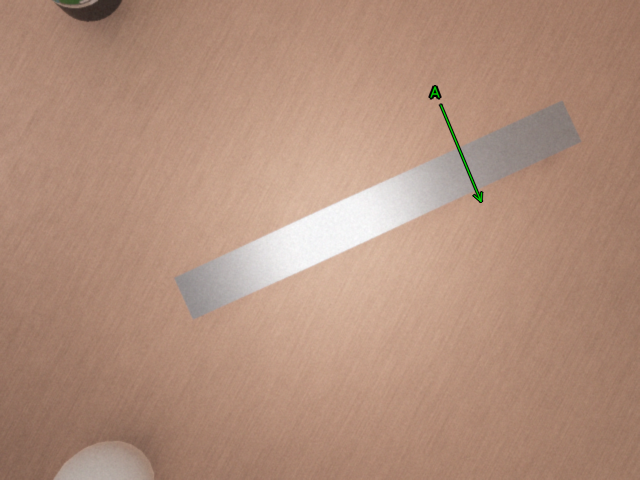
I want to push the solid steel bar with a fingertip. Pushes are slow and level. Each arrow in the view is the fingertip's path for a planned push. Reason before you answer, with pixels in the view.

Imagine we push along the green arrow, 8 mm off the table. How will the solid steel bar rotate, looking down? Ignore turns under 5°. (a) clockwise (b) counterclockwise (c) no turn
Center of mass: [376, 210]
Path: [440, 105] to [480, 201]
Looking along the push, its line passes 58 mm left of the center of mass.
Pushing on the left turns it clockwise.
Answer: a
